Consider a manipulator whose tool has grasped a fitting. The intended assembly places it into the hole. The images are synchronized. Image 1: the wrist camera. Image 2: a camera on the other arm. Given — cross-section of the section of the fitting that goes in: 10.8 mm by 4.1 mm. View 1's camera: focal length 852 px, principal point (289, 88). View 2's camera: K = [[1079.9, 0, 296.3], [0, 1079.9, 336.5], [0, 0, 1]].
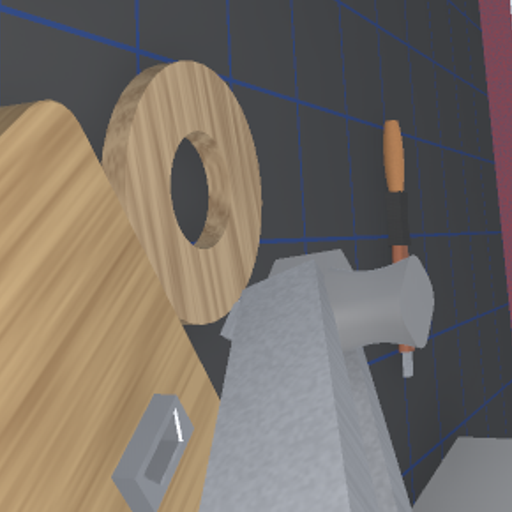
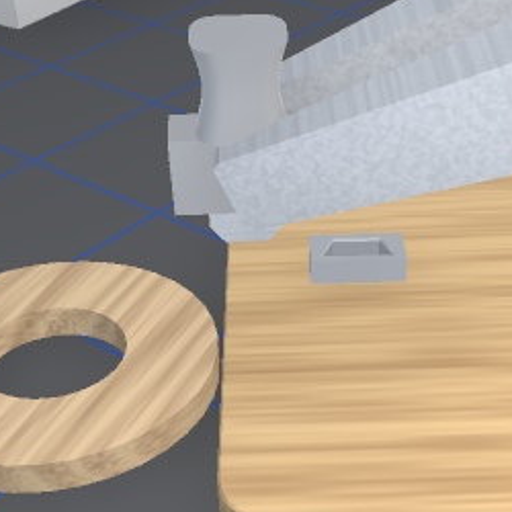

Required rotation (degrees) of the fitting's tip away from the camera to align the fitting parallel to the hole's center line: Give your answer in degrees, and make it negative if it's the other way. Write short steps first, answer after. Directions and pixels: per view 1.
If it were straight, the fitting would be seen about 61° from end-on
It's seen about 55° from end-on
Its rear end leans 61 - 55 = 6° toward the camera, so its tip points away from the camera
=> -6
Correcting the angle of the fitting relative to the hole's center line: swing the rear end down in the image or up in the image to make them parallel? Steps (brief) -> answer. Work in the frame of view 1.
Tip at (230, 324)
30 mm back along its center line: (397, 303)
If it were straight, that would be at (405, 321)
The difference has a component of 16.6 px up in the image
At about 6.93 px/mm, that's 16.6 / 6.93 = 2.4 mm
Its rear end leans asin(2.4 / 30) = 5° that way, so its tip points down in the image
=> down
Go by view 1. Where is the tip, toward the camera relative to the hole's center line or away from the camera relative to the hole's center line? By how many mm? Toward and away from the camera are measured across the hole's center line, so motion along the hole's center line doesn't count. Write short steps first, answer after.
View 1: tip at (230, 324), hole at (166, 452)
View 2: tip at (247, 236), hole at (357, 246)
Let g be the gap along the axis, d the offset away from view 1's camera, and s the offset downward in view 1
s ≈ -19.5 mm
In view 1 it looks 8.3 mm out along the axis: 0.84 g + 0.54 d + 0.04 s = 8.3
In view 2 it looks -16.5 mm across the axis (right is positive): -0.71 d + 0.7 s = -16.5
Solving: g = 8.2 mm, d = 4.0 mm
=> away, 4.0 mm
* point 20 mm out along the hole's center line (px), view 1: (281, 458)
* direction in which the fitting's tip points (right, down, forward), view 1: [-0.85, 0.23, 0.47]
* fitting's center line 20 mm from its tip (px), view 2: (242, 121)
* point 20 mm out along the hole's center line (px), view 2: (359, 133)
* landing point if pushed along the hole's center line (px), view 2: (249, 282)
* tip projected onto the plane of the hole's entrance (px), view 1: (186, 325)
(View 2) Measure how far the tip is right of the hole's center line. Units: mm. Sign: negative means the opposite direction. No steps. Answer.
-17.1
